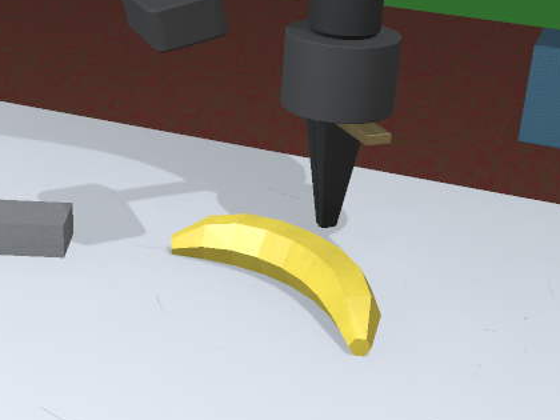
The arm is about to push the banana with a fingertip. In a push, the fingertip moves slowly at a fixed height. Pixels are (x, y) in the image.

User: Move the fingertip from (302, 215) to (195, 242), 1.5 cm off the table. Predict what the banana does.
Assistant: It slides, and turns counterclockwise by about 25° (seen from above).
